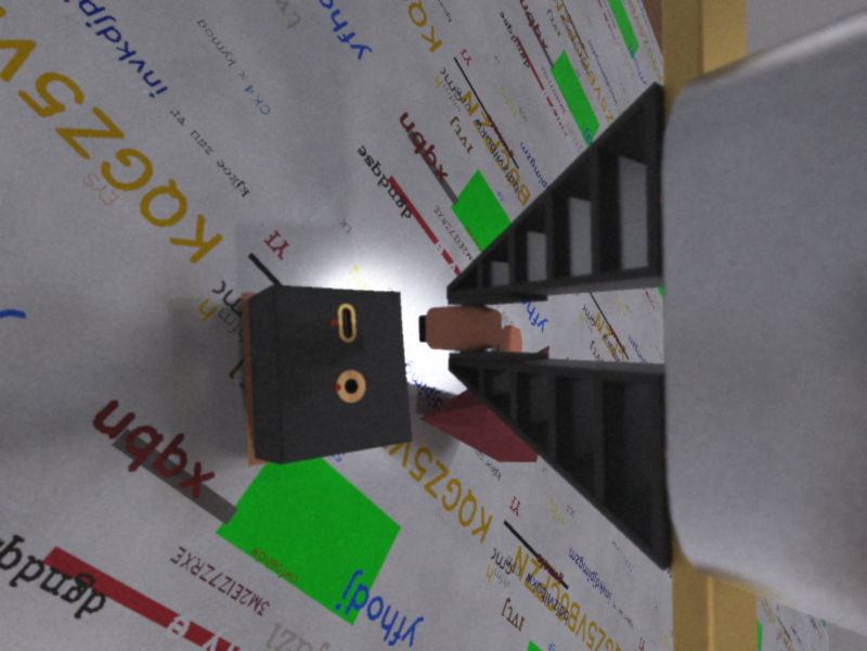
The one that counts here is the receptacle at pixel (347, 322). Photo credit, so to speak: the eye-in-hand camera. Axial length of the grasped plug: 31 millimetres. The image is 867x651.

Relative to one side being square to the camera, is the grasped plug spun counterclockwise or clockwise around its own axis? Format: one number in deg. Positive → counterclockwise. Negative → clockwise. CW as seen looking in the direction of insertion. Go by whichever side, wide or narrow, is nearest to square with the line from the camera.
-0.1
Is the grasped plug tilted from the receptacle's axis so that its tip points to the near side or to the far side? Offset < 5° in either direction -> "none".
none
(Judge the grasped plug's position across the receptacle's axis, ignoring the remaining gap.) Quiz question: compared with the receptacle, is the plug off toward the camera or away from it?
Away from it
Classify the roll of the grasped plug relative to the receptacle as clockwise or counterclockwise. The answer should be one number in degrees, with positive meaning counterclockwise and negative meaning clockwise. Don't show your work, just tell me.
0.3
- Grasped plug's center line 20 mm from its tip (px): (465, 328)
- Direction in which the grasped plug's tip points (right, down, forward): [-0.59, 0.01, 0.80]
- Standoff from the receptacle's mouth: 11.7 mm
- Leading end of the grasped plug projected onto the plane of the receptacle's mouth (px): (398, 333)
